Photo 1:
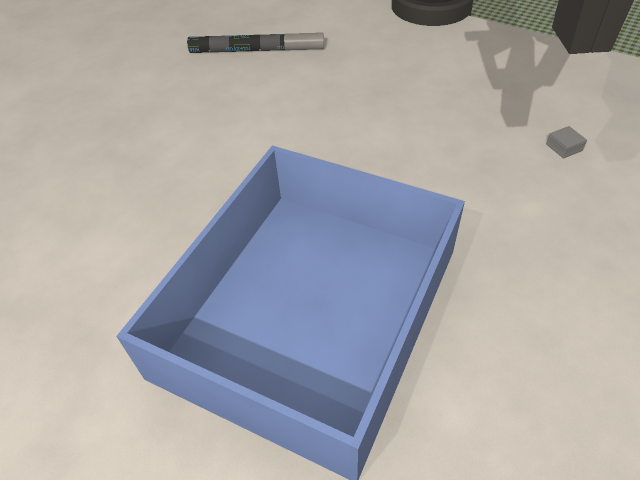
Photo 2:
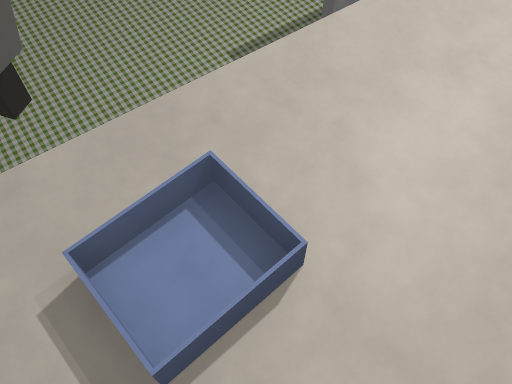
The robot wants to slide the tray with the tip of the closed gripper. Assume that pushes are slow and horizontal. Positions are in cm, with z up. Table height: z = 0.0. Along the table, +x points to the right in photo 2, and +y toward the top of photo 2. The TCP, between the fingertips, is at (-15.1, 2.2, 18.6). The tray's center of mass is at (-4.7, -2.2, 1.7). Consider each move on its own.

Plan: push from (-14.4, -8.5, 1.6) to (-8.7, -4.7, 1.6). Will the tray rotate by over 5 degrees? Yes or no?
No

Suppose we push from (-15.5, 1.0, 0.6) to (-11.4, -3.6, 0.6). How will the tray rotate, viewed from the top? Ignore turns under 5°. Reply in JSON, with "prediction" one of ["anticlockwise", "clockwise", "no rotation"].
{"prediction": "anticlockwise"}

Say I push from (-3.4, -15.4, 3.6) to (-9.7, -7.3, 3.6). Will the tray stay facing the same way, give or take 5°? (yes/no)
no

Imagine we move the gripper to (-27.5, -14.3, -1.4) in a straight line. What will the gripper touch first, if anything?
The table

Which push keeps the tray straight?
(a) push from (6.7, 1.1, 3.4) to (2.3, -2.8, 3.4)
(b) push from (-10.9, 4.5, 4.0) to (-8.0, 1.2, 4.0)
(b)

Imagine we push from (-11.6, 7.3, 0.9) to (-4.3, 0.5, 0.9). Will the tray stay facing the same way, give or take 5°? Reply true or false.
false

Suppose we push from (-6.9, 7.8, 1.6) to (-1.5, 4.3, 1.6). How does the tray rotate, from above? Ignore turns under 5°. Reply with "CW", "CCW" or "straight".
CW

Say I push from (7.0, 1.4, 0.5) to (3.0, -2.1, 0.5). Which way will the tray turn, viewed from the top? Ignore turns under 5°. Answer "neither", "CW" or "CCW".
CW
